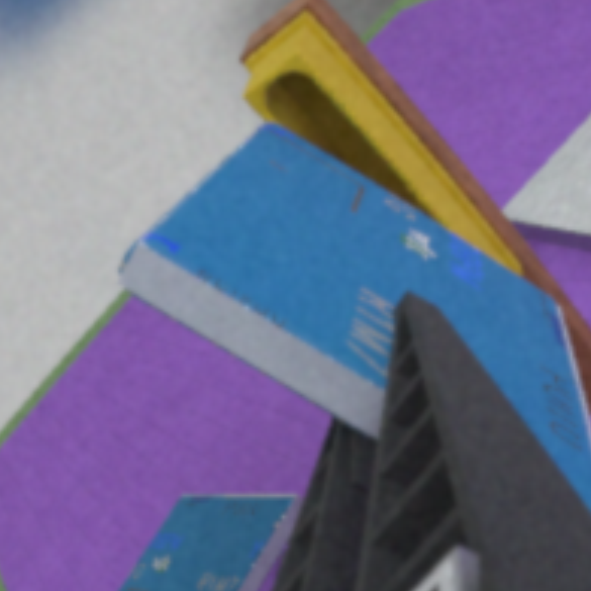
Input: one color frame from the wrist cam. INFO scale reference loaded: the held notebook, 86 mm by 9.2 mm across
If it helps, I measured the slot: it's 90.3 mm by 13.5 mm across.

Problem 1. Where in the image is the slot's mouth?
(394, 215)
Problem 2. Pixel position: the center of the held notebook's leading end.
(407, 224)
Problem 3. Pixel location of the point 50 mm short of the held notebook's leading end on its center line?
(395, 296)
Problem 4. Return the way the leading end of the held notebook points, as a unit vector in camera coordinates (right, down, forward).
[0.16, -0.43, 0.89]
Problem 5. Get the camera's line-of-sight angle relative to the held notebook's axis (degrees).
16.2°
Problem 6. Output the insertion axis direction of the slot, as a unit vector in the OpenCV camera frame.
[0.06, -0.56, 0.83]
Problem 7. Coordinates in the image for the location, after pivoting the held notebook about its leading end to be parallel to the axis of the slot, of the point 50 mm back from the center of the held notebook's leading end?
(418, 331)
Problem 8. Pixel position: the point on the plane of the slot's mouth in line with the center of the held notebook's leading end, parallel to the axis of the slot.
(406, 213)
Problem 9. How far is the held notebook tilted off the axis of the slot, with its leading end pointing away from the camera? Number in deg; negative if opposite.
9.0
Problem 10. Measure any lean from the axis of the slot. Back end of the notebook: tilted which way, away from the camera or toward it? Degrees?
Toward the camera, 9.0°
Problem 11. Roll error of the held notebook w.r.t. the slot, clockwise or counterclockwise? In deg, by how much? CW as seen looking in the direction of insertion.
counterclockwise, 19.8°
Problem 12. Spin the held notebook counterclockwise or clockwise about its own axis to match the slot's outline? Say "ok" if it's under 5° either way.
clockwise
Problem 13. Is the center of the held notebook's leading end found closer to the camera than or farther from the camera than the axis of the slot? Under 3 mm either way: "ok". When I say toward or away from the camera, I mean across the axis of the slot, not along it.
ok
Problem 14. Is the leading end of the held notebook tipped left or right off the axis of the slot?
right
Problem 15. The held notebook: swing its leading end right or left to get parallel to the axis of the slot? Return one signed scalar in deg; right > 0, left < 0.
-4.4
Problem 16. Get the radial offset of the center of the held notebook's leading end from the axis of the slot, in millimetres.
3 mm
